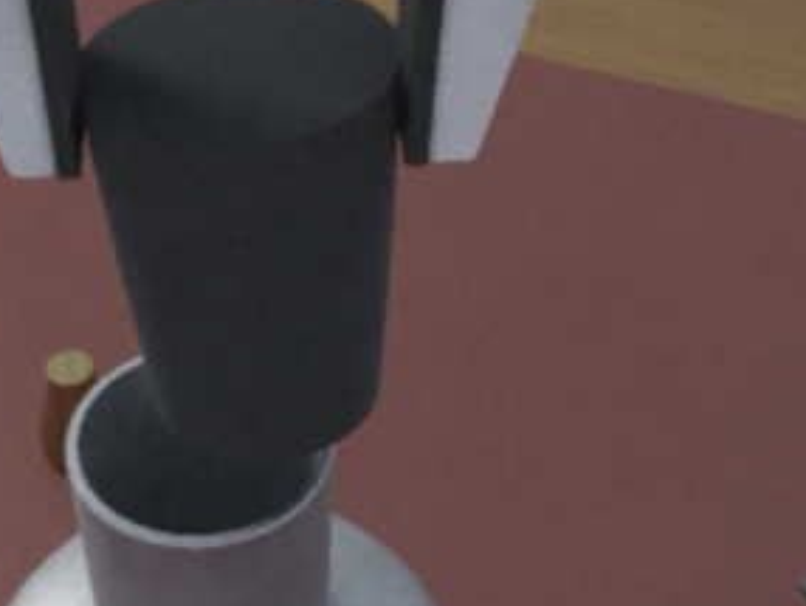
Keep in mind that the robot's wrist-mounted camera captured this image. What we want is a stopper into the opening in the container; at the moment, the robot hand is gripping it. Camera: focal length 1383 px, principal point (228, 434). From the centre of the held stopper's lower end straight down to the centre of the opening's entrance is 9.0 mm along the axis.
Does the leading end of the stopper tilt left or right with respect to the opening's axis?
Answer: Right
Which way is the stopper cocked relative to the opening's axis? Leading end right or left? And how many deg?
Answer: 3 degrees right
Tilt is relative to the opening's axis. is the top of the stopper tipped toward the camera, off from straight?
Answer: no
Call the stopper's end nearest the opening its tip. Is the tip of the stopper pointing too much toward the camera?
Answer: Yes
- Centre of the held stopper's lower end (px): (266, 381)
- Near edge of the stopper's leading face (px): (272, 462)
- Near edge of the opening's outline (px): (202, 535)
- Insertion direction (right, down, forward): [0.04, 0.66, 0.75]
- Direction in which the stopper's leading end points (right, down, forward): [0.09, 0.71, 0.70]
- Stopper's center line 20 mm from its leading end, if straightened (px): (264, 249)
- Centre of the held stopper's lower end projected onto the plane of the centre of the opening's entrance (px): (267, 433)
